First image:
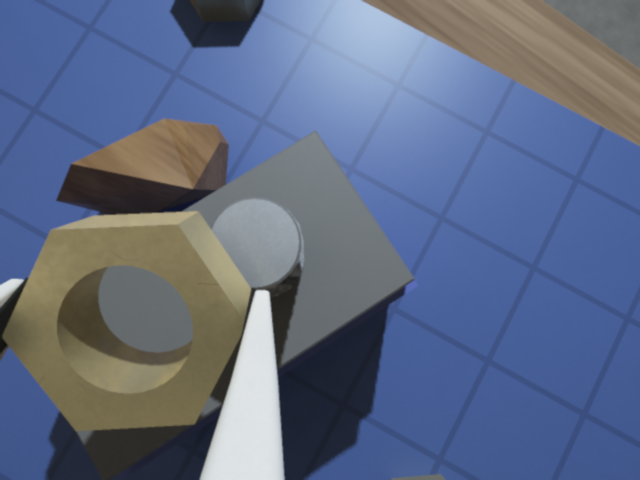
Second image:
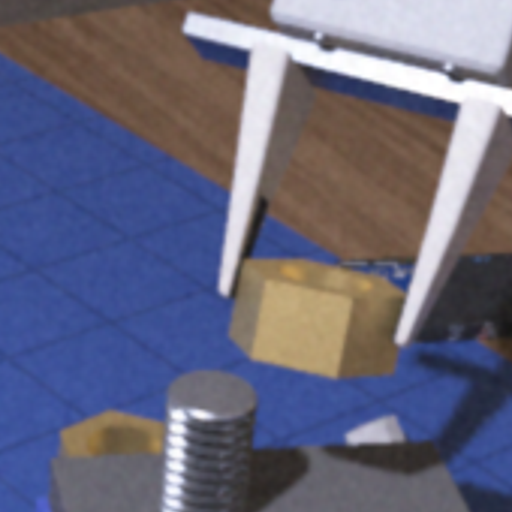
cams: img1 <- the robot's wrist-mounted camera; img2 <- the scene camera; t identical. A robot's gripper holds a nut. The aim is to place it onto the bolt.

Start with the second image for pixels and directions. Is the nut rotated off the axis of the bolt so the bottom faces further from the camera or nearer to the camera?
nearer
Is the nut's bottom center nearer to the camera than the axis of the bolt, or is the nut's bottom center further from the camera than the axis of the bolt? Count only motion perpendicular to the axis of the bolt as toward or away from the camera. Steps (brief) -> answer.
Bottom at (310, 356), bolt at (213, 392)
Gap along the axis ≈ 9.3 mm
Pushed straight on, it lands at (306, 387)
Its miss has a component of 16.1 px further from the camera
Scale that way ≈ 2.02 px/mm
Offset = 16.1 / 2.02 = 8.0 mm
So: further
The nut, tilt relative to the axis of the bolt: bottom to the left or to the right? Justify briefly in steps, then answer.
Bottom at (310, 356)
20 mm back along its center line: (325, 279)
If it were straight, that would be at (319, 286)
The difference has a component of 5.1 px to the right
At about 3.96 px/mm, that's 5.1 / 3.96 = 1.3 mm
Its top leans asin(1.3 / 20) = 4° that way, so its bottom points to the left
So: left
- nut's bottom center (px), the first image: (154, 299)
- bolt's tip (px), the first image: (254, 242)
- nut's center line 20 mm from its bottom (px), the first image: (126, 330)
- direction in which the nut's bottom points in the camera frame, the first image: [-0.04, -0.17, 0.98]
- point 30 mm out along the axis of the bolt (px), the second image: (224, 288)
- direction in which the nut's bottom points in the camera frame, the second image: [-0.16, 0.91, 0.37]
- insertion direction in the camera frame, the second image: [-0.07, 0.77, 0.64]
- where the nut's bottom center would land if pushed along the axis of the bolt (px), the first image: (166, 301)
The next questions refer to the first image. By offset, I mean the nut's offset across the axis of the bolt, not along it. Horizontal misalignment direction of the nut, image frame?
left
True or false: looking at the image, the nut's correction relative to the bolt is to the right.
True
